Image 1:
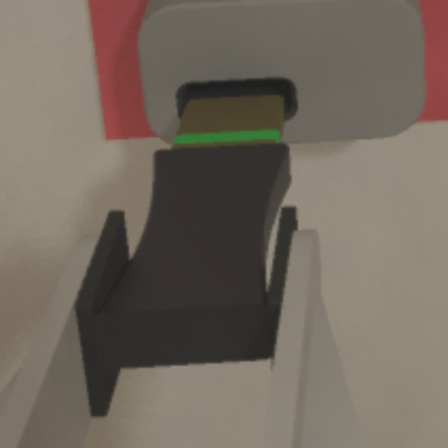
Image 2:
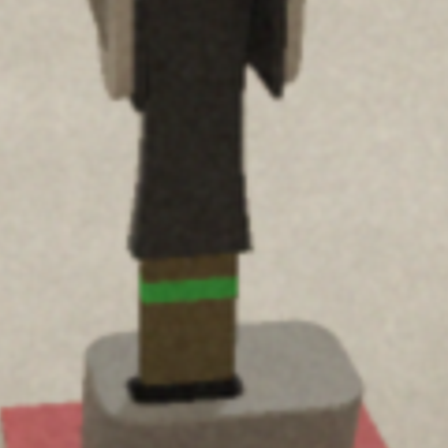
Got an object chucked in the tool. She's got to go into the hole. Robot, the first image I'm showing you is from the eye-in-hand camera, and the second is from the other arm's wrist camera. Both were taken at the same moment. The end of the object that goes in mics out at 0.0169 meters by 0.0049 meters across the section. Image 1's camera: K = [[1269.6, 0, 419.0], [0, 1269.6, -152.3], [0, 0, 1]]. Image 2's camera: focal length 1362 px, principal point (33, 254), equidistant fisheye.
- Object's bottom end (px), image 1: (236, 109)
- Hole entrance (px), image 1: (237, 102)
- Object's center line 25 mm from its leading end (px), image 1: (222, 170)
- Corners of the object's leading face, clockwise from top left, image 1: (189, 99), (281, 94), (283, 119), (190, 124)
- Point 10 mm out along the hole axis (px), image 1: (233, 133)
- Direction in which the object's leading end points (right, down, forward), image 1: [-0.05, -0.18, 0.98]
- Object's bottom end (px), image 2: (186, 376)
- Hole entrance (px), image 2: (185, 387)
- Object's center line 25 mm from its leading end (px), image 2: (189, 244)
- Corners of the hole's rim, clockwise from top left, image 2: (128, 379), (232, 371), (242, 394), (136, 403)
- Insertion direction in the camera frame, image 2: [-0.01, 0.86, 0.51]
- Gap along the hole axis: 2.4 mm
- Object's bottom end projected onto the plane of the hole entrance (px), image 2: (185, 387)
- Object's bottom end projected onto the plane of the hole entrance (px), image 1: (237, 102)
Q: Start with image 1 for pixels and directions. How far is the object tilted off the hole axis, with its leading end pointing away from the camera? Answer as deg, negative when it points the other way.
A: 9.4
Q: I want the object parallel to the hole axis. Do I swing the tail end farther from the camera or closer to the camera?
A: Farther
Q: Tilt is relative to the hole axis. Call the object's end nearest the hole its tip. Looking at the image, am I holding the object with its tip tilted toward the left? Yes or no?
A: No
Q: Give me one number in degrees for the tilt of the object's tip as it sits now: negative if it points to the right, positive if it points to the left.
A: -2.3°
